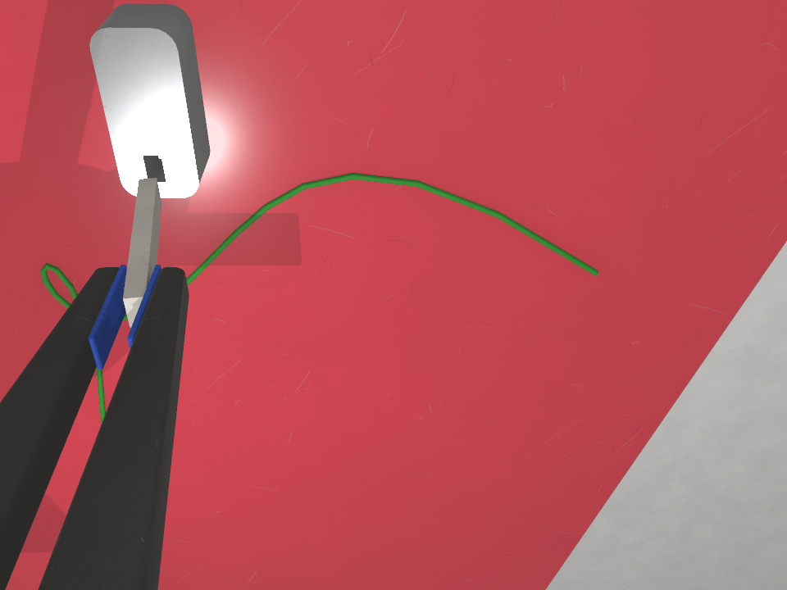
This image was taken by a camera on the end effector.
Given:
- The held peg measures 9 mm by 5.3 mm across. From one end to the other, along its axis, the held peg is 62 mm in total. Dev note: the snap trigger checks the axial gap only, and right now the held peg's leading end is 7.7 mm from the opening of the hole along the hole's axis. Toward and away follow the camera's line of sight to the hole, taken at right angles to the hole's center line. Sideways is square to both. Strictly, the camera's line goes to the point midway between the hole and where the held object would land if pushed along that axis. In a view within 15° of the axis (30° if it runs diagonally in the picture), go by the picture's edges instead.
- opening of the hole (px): (154, 168)
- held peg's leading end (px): (150, 191)
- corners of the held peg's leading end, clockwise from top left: (138, 179), (156, 177), (161, 203), (144, 204)
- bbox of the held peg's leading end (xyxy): [138, 177, 161, 204]
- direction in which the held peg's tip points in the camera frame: [-0.20, -0.59, 0.78]
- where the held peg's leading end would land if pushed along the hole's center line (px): (156, 179)
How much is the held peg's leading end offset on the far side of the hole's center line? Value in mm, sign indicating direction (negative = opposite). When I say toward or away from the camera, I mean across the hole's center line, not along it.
+3.3
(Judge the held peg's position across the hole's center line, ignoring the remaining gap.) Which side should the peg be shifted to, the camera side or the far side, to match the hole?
The camera side, 3.3 mm.
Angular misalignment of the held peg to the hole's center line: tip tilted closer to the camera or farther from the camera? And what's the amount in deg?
farther, 6°
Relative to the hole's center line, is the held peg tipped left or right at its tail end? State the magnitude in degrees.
right, 8°
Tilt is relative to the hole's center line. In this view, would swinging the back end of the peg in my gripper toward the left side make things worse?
No
